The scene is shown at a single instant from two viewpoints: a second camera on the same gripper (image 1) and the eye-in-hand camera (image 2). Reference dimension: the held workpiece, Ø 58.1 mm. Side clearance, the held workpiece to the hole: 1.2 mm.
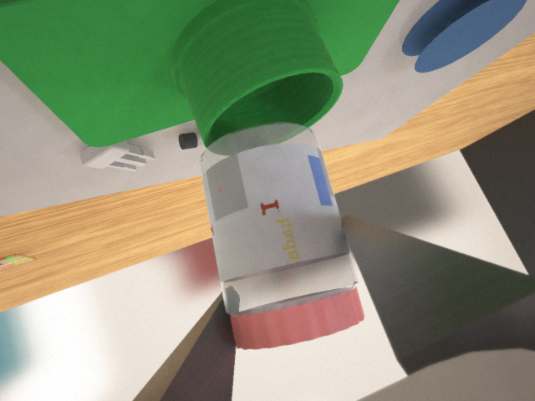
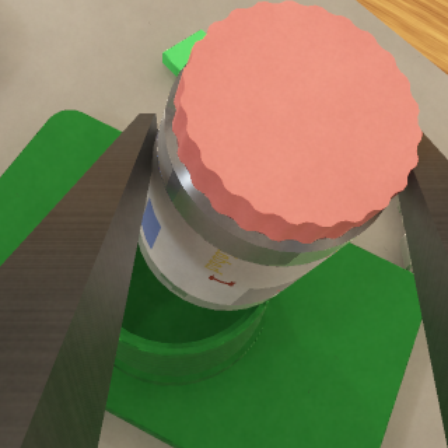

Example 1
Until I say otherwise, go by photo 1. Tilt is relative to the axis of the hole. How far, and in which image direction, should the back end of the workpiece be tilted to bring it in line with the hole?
9° to the right
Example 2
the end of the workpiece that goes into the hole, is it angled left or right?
right
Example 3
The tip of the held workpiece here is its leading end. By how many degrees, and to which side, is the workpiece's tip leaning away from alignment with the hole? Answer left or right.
9 degrees, right
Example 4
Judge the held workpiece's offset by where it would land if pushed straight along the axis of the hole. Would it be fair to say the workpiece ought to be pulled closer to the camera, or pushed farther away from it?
pulled
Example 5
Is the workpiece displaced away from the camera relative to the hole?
Yes
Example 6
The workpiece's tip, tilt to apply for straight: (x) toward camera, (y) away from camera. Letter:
x
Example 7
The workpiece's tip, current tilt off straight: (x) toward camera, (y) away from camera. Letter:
y
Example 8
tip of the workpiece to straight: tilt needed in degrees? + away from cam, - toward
-4°
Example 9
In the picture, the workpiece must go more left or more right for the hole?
More right
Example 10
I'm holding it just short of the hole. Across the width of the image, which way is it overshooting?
To the left.
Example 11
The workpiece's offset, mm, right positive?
-12.7 mm
